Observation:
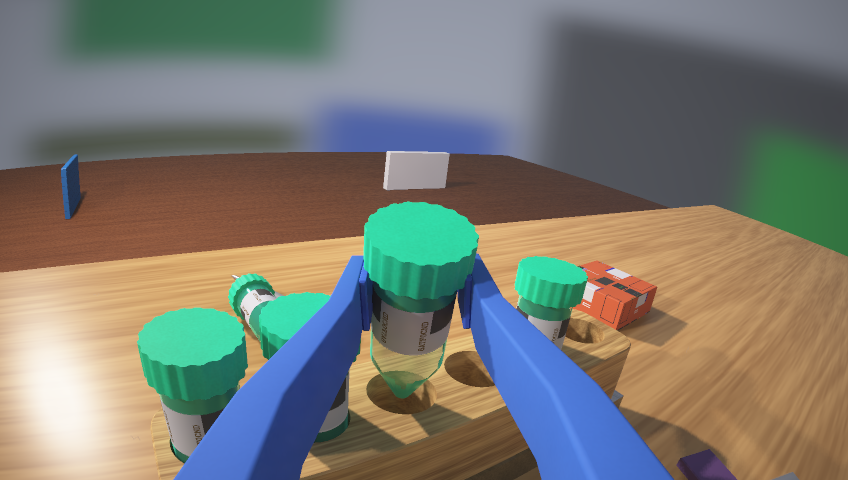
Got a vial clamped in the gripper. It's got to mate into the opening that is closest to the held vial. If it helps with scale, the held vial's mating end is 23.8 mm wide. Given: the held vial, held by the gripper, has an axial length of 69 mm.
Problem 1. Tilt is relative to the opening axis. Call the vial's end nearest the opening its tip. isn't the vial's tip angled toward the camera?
no
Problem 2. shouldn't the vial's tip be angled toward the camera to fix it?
yes
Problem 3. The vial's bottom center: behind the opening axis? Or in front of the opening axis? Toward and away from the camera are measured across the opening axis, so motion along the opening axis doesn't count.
In front
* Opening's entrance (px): (401, 391)
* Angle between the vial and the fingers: 75°
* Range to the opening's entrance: 16.7 cm
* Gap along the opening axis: 0.9 mm
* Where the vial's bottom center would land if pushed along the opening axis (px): (401, 393)
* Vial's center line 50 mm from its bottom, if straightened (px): (417, 262)
